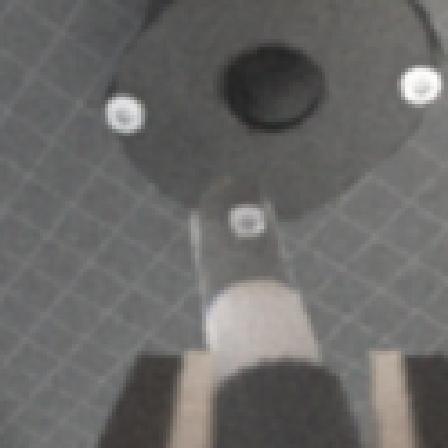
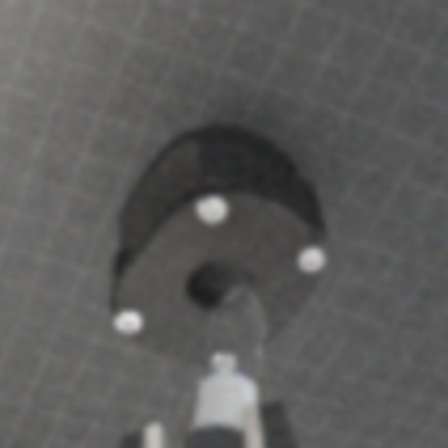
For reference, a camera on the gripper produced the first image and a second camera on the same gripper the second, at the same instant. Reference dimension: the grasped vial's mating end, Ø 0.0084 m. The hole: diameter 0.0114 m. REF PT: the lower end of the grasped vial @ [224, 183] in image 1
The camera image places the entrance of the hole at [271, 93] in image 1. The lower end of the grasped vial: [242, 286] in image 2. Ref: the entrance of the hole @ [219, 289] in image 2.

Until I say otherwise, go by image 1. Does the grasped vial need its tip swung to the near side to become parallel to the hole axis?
yes
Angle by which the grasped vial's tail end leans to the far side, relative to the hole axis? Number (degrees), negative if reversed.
-3
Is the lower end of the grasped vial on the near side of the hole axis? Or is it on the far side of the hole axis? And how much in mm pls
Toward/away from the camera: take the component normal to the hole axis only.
7.1 mm to the far side
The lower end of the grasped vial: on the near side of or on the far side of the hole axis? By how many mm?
7.1 mm to the far side
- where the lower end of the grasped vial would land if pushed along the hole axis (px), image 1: [229, 142]
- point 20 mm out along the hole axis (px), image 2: [227, 367]
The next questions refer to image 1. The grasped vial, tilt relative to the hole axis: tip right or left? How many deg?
10° left
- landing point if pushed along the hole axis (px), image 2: [238, 254]
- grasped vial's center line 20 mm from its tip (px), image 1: [250, 297]
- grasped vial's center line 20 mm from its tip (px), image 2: [230, 376]
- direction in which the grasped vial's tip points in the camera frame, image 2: [0.18, -0.63, 0.76]
